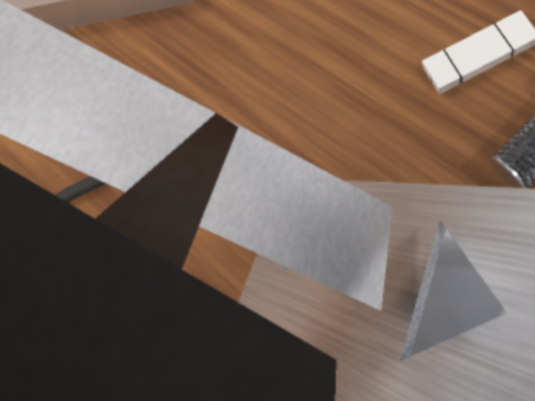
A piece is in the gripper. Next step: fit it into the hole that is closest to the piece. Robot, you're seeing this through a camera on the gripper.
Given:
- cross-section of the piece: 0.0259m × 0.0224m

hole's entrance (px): (446,295)
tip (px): (368,266)
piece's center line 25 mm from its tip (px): (276,222)
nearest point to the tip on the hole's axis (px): (409,280)
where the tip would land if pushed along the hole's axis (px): (402,281)
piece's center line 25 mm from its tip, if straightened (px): (277,229)
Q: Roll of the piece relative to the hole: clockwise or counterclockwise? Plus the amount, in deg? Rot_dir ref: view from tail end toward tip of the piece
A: clockwise, 32 deg
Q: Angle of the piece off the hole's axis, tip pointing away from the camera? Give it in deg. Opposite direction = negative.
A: -6
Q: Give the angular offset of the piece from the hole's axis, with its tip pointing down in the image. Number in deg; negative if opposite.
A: 3
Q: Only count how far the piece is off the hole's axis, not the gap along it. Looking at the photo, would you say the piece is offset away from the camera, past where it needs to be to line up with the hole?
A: Yes
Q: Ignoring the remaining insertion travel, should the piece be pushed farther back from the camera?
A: No.
